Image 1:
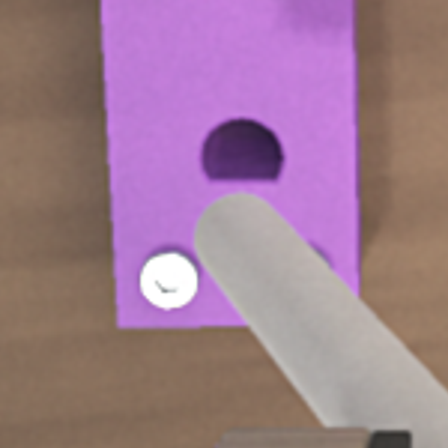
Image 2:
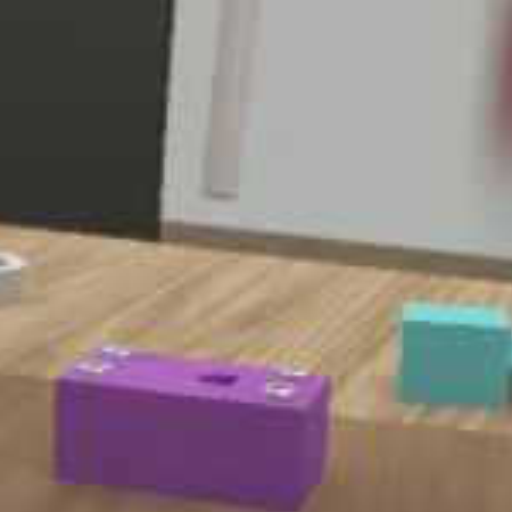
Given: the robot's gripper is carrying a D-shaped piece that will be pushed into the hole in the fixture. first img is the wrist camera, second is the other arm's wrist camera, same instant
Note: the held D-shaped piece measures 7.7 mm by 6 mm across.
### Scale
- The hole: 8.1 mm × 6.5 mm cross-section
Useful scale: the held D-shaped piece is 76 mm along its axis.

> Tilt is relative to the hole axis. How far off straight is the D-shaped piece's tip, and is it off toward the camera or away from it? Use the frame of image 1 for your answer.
7°, away from the camera
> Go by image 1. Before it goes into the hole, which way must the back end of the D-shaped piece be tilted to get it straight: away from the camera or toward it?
The back end must be tilted 7° away from the camera.
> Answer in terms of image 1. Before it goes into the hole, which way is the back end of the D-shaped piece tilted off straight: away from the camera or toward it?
The back end is tilted 7° toward the camera.
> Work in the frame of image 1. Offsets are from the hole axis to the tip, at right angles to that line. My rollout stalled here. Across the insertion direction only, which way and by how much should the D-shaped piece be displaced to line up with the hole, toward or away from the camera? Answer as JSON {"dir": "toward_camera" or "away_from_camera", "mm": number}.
{"dir": "away_from_camera", "mm": 2.8}
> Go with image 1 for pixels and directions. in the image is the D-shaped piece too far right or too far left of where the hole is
too far right
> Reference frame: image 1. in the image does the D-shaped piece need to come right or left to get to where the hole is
left
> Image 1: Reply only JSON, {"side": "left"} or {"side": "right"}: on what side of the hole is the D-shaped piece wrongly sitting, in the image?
{"side": "right"}
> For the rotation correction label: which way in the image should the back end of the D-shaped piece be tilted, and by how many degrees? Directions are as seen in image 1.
Left, 16°
